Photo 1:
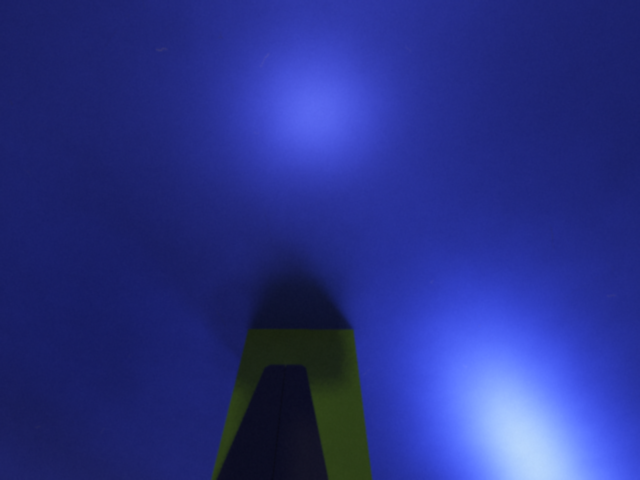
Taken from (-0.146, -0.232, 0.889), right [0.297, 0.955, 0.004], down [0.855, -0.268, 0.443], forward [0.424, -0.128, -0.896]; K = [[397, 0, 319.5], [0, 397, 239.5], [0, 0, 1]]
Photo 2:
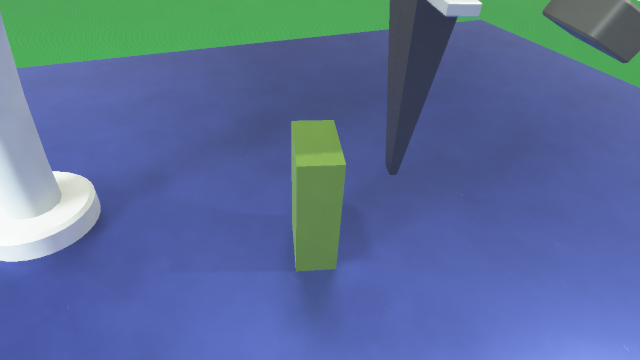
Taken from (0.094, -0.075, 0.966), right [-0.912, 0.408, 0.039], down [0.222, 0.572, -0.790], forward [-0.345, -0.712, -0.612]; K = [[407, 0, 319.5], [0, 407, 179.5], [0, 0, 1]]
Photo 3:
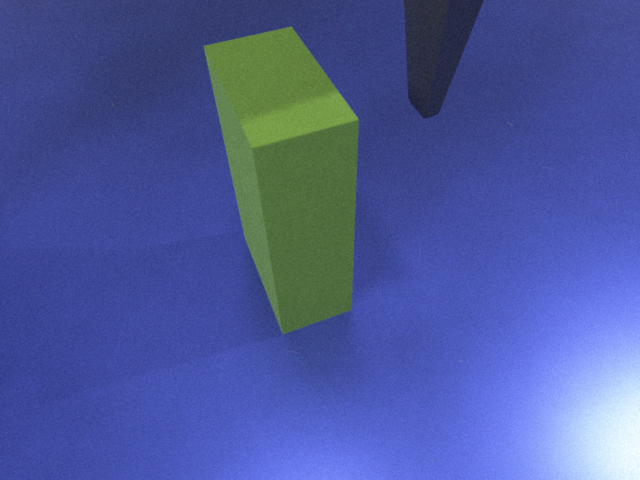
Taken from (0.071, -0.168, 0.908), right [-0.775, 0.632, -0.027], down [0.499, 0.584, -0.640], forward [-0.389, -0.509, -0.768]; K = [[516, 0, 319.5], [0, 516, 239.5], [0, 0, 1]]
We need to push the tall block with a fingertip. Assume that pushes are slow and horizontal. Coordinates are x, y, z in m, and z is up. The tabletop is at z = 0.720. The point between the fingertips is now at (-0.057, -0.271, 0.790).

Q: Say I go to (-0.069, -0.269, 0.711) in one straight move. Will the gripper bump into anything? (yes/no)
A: yes
